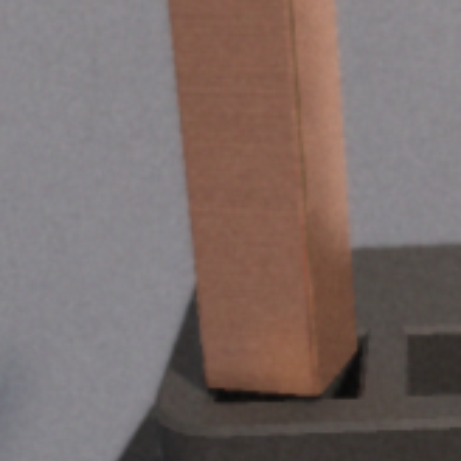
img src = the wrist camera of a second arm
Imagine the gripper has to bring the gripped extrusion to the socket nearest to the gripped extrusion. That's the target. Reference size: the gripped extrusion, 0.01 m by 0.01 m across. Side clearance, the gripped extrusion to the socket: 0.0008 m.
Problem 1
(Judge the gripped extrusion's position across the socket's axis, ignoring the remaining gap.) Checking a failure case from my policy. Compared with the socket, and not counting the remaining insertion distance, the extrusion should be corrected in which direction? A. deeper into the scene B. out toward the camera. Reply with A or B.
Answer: A

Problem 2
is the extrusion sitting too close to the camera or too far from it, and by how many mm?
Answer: too close to the camera, 1.4 mm

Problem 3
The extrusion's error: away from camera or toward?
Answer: Toward the camera.

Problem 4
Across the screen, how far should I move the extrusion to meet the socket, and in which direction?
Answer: 0.6 mm to the right

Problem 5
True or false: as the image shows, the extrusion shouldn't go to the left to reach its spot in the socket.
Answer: True

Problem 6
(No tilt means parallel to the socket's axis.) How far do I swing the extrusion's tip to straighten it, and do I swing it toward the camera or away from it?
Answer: 4°, away from the camera

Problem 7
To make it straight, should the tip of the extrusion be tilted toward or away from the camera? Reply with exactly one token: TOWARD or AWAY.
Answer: AWAY

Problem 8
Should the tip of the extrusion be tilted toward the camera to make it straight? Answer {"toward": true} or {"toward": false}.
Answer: {"toward": false}

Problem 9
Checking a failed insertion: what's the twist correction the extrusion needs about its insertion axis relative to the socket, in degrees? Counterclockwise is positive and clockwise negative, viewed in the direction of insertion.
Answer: 16°

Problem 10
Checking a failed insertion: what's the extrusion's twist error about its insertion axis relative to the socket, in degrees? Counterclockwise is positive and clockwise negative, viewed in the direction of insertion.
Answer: -16°
